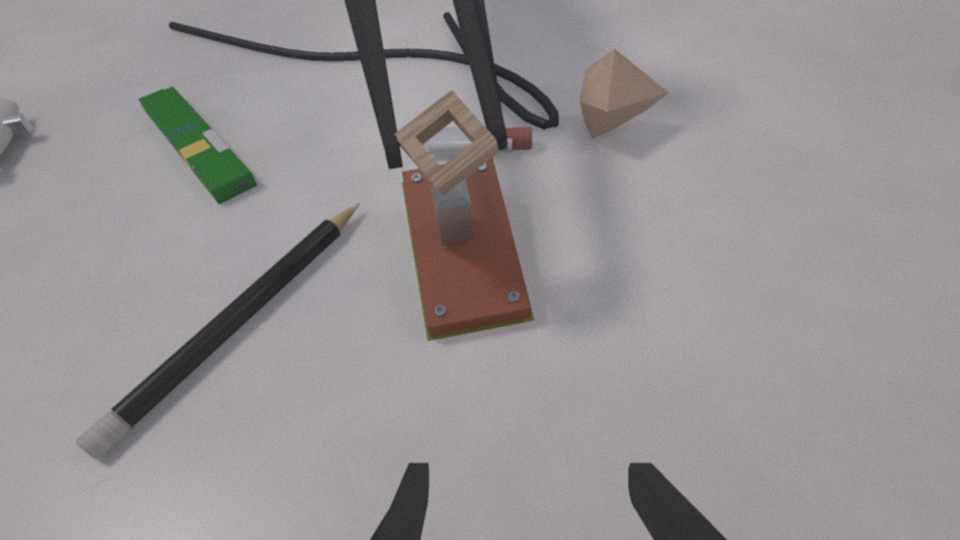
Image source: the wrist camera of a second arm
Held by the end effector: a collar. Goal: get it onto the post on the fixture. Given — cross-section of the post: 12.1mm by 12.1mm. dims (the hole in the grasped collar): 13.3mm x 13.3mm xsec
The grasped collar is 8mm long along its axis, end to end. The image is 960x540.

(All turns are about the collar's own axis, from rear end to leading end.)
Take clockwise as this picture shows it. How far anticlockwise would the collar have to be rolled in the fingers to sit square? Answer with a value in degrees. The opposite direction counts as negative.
-27

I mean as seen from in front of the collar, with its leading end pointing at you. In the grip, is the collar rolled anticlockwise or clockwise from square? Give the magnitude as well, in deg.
27° clockwise

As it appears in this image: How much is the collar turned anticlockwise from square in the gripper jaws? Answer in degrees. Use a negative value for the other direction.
27

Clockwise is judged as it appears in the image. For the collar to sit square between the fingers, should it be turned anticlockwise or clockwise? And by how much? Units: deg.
27° clockwise
